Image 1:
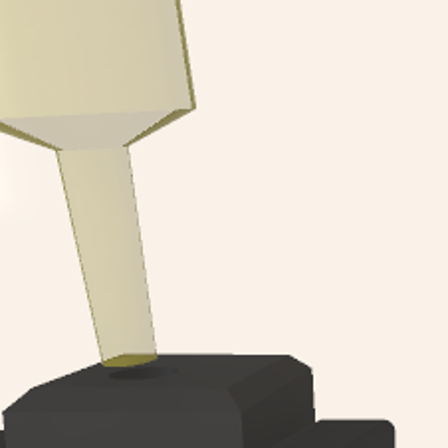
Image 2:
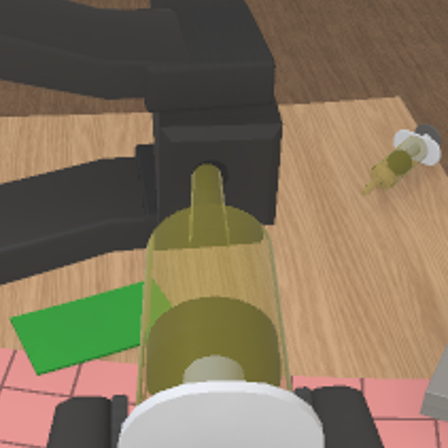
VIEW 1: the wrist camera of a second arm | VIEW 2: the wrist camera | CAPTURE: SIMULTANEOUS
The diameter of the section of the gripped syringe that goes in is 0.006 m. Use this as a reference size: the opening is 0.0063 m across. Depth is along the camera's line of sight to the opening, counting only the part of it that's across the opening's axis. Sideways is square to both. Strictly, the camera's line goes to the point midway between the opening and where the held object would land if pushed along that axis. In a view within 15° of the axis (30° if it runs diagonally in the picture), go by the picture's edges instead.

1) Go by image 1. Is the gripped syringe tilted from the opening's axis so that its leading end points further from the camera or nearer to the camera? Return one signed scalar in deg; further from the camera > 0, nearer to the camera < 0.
2
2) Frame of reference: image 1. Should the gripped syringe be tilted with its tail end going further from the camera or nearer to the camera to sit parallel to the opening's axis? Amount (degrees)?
Further, 2°
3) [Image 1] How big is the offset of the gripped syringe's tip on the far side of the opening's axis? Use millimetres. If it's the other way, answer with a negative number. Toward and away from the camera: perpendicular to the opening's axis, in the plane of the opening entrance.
0
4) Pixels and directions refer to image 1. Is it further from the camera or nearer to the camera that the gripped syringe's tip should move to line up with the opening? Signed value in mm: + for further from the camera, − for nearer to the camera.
0
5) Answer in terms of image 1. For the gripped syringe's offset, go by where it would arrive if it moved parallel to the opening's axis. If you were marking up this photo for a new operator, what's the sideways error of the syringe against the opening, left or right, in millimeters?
Left, 1 mm
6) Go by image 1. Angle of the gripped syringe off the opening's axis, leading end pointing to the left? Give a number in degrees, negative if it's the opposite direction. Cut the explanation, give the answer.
-4
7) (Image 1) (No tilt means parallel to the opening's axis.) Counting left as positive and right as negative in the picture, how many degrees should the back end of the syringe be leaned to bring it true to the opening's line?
-4°
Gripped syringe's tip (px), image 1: (130, 360)
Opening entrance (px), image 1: (143, 373)
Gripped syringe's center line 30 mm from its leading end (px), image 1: (71, 30)
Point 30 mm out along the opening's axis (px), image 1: (114, 48)
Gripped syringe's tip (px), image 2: (206, 176)
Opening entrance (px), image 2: (210, 175)
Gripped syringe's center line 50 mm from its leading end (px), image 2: (213, 384)
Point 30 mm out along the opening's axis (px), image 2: (228, 292)
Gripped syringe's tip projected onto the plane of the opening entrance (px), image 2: (206, 171)
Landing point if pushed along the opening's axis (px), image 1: (131, 374)
